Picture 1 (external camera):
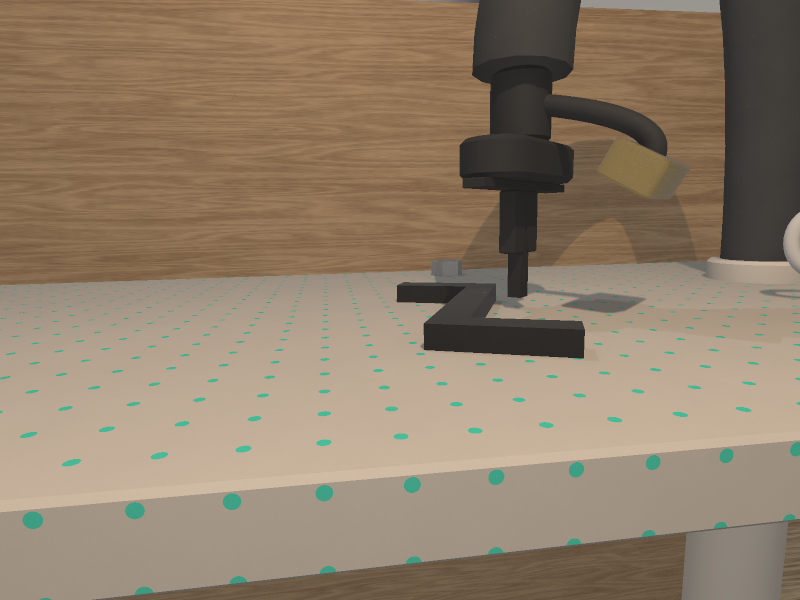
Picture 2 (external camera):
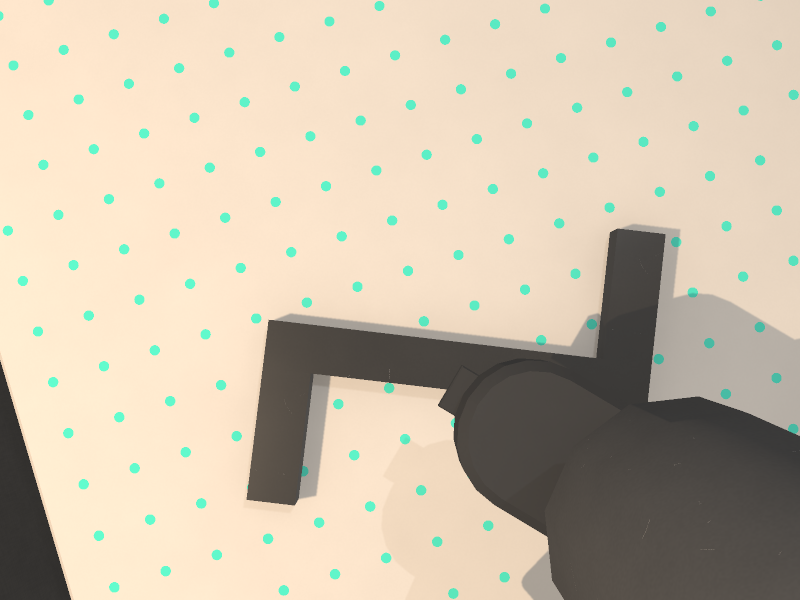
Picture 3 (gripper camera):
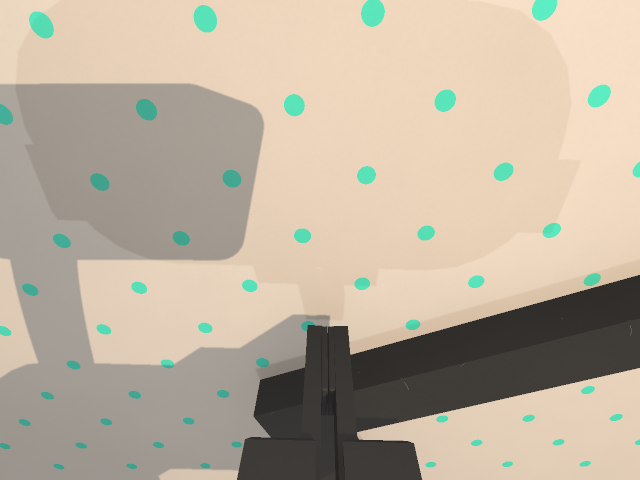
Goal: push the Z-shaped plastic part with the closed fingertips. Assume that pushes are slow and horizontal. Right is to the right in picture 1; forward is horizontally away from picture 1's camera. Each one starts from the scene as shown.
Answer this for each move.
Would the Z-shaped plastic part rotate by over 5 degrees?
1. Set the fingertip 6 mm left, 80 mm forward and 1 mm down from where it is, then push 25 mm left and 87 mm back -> No.
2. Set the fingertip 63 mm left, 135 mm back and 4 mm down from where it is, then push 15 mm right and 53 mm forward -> No.
